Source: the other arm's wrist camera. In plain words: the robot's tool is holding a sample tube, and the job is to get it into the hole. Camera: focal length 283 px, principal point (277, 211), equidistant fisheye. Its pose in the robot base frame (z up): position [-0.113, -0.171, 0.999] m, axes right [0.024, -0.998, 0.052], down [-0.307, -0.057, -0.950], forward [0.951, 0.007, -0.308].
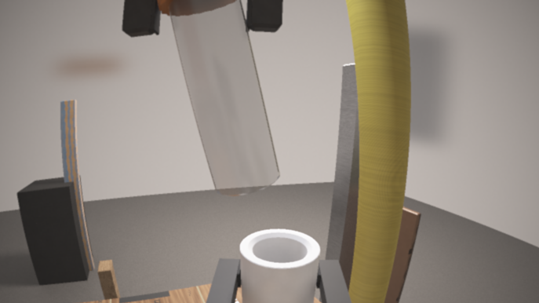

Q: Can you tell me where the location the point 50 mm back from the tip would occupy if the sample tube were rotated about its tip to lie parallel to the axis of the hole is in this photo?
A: (250, 54)
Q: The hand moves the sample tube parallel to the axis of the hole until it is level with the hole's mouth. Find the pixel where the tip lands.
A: (248, 257)
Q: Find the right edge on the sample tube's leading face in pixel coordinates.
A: (277, 177)
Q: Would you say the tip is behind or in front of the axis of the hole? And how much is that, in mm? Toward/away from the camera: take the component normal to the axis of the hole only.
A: in front, 10.9 mm
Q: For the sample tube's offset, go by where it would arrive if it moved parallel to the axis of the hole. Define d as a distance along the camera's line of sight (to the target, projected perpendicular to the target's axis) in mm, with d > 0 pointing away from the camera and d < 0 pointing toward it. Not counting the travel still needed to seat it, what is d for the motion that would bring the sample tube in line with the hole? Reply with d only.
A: 10.9
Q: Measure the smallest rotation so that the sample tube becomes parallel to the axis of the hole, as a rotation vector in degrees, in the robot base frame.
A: [13, 4, 1]
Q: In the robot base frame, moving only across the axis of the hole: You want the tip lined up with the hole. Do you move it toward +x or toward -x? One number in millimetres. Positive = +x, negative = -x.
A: 11.7
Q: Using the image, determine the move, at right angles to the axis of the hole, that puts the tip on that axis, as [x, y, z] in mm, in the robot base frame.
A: [11.7, -13.6, 1.0]
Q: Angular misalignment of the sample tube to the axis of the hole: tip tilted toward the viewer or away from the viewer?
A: away
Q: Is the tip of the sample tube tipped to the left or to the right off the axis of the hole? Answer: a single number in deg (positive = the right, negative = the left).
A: 14
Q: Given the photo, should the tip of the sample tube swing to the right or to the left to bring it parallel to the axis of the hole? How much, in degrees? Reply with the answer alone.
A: left, 14°
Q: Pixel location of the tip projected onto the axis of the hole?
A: (282, 177)
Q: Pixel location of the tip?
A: (248, 183)
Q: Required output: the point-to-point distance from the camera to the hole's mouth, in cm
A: 13.5 cm
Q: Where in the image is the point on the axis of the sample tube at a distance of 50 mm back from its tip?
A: (217, 58)
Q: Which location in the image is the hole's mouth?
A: (280, 246)
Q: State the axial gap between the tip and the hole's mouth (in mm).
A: 33.8 mm
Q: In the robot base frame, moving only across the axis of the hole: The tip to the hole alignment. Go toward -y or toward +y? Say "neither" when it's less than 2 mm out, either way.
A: -y
